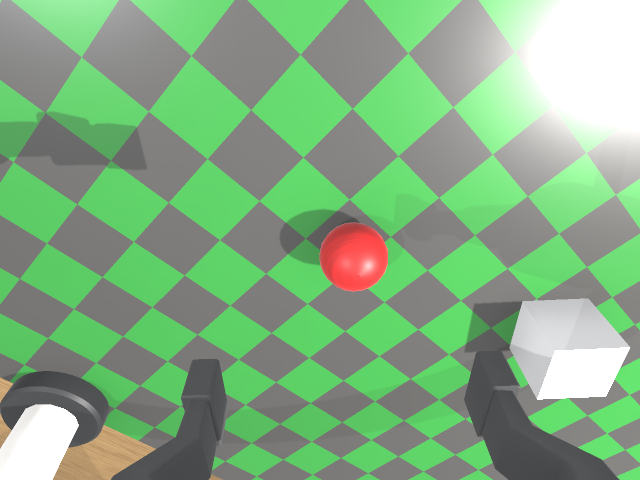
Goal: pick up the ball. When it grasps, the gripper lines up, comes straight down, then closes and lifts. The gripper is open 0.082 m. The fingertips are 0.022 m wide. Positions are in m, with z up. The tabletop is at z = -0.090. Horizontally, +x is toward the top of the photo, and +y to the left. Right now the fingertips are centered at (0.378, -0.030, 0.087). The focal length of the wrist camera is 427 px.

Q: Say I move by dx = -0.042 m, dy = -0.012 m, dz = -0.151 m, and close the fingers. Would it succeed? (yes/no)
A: yes

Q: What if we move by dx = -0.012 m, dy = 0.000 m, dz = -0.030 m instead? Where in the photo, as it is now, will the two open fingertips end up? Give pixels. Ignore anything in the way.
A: (239, 344) and (440, 338)

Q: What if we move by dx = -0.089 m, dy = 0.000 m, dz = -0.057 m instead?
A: (260, 408) and (406, 403)
